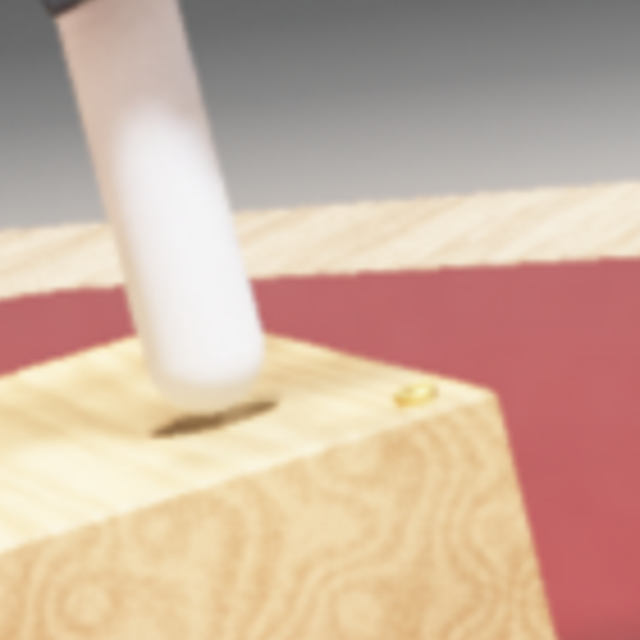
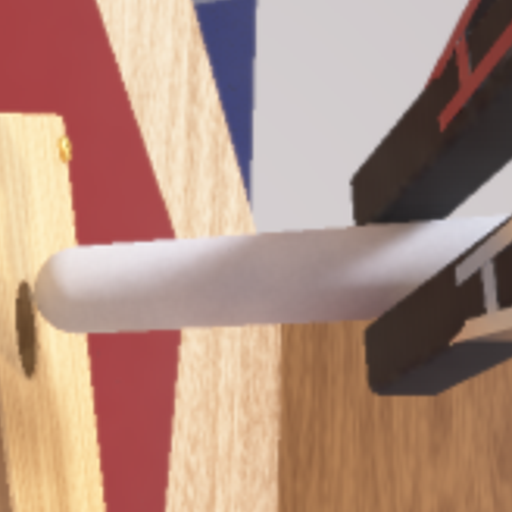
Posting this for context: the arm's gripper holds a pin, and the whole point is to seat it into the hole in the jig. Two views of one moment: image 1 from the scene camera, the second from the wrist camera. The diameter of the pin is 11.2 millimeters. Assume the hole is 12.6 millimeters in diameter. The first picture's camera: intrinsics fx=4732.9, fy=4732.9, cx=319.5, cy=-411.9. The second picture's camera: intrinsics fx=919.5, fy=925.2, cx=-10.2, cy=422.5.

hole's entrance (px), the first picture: (214, 416)
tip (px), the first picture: (218, 409)
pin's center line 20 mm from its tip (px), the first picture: (165, 201)
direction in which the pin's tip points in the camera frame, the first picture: [0.25, 0.97, -0.02]
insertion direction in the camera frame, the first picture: [0.24, 0.97, 0.01]
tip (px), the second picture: (35, 293)
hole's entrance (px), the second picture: (28, 331)
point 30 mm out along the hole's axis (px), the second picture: (263, 310)
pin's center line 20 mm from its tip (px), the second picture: (190, 283)
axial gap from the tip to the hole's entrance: 1.4 mm
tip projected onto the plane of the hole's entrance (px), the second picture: (25, 294)
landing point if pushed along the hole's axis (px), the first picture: (221, 424)
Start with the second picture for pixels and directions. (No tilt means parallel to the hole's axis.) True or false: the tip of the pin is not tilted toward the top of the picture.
False
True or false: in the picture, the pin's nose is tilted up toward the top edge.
True
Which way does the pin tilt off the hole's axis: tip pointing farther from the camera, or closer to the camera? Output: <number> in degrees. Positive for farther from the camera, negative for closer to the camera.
0
